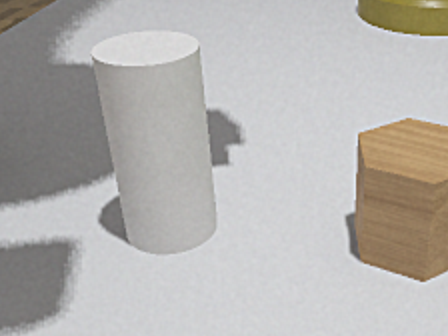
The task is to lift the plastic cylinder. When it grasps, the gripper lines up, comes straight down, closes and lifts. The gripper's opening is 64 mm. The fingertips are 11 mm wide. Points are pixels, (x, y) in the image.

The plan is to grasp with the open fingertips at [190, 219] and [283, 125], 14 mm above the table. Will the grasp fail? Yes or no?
Yes
